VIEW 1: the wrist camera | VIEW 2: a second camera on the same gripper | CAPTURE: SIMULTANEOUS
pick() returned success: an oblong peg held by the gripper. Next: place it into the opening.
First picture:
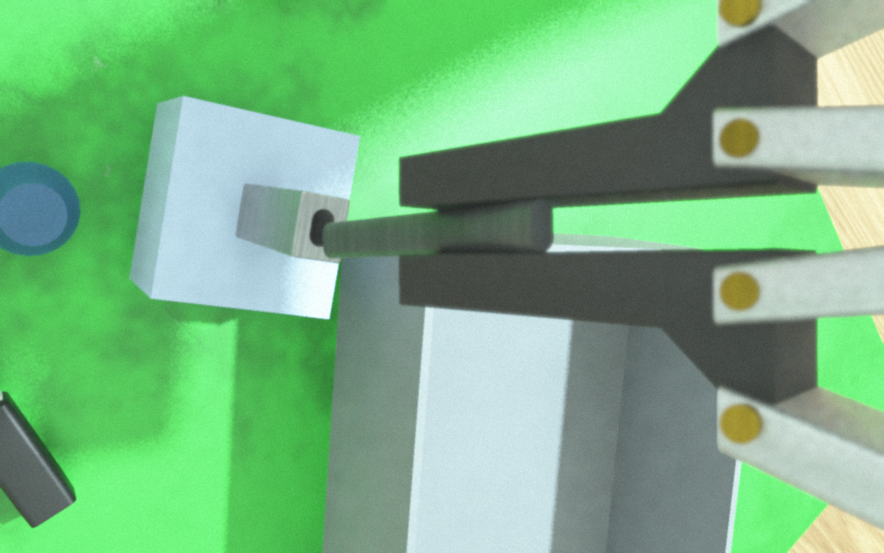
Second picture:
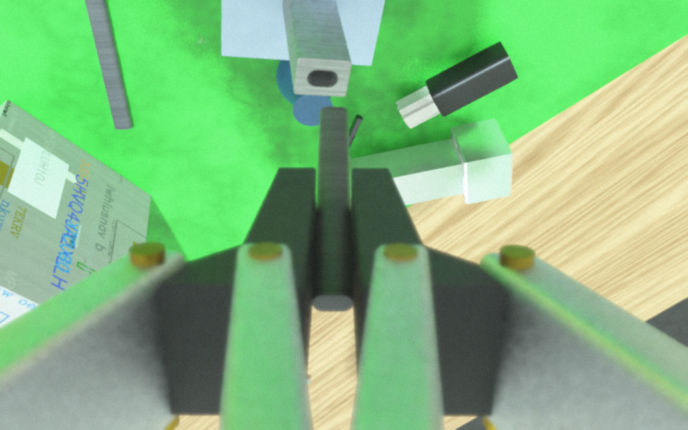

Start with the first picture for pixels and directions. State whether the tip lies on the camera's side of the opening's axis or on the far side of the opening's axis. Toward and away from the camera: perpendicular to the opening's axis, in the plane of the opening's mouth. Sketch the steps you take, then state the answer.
The first picture: tip at (332, 240), opening at (321, 228)
The second picture: tip at (334, 113), opening at (322, 78)
Let g be the gap along the axis, d the offset away from the first picture's camera, and s the offset downward in the first picture
s ≈ 2.0 mm
In the first picture it looks 2.6 mm out along the axis: 0.34 g + 0.94 d - 0.01 s = 2.6
In the second picture it looks 9.1 mm out along the axis: 0.55 g - 0.78 d + 0.3 s = 9.1
Solving: g = 12.8 mm, d = -1.9 mm
Answer: camera's side

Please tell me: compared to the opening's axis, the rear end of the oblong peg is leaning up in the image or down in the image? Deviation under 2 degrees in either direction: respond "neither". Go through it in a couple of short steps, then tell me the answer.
Tip at (332, 240)
50 mm back along its center line: (475, 230)
If it were straight, that would be at (448, 271)
The difference has a component of 46.5 px up in the image
At about 6.63 px/mm, that's 46.5 / 6.63 = 7.0 mm
Its rear end leans asin(7.0 / 50) = 8° that way, so its tip points down in the image
Answer: up

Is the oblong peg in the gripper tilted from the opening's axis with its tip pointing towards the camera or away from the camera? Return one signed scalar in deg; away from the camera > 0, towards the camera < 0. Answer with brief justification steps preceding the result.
Tip at (332, 240)
50 mm back along its center line: (475, 230)
If it were straight, that would be at (448, 271)
The difference has a component of 18.3 px away from the camera
At about 5.76 px/mm, that's 18.3 / 5.76 = 3.2 mm
Its rear end leans asin(3.2 / 50) = 4° that way, so its tip points towards the camera
Answer: -4

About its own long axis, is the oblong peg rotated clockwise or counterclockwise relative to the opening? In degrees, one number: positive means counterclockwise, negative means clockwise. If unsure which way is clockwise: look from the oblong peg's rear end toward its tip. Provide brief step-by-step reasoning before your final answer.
Across its tip, its midline runs from (332, 222) to (332, 258)
Matched to the opening, that would run from (334, 222) to (330, 258)
So it's rolled about 8° counterclockwise
Answer: 8
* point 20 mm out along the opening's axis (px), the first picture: (356, 236)
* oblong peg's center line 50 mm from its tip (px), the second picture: (333, 244)
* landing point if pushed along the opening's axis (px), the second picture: (328, 85)
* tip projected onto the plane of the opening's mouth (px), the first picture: (311, 235)

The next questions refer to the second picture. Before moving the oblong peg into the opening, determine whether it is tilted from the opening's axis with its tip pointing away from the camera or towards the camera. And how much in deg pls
away, 6 degrees

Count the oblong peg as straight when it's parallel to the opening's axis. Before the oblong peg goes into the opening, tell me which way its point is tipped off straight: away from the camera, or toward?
Away

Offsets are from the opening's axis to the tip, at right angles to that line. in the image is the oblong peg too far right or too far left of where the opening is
too far right

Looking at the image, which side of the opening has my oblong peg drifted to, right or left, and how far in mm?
Right, 1.2 mm

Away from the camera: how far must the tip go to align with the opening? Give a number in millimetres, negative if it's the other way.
-2.5

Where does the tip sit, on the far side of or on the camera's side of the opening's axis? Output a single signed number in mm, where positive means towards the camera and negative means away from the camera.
-2.5
